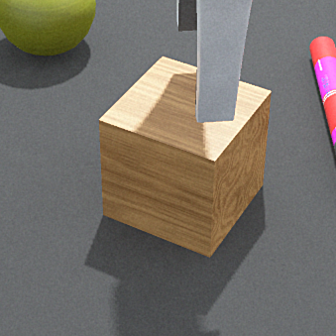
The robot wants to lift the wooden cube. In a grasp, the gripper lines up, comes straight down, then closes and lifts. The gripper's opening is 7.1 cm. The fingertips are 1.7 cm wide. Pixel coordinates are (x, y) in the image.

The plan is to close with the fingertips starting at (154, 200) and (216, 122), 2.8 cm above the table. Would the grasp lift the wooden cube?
Yes
